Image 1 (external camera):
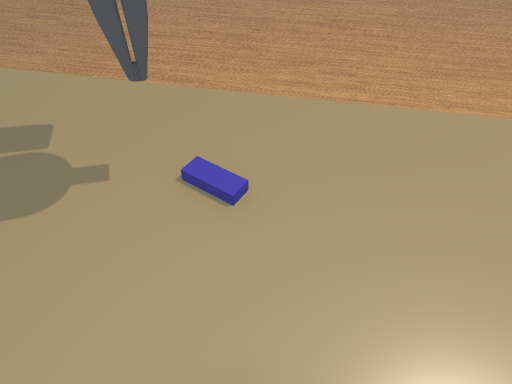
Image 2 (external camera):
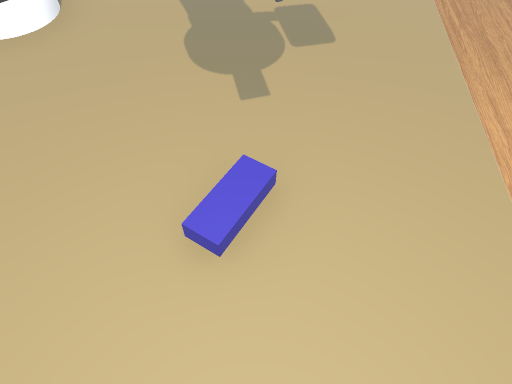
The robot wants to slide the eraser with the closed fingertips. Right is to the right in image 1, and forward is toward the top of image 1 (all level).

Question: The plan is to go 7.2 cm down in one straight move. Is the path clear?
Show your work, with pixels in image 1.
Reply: Path of the gripper's tip: [138, 79] to [156, 154]
Height above the table: 8.9 cm to 1.7 cm
Nothing is in the way.
Answer: Yes.
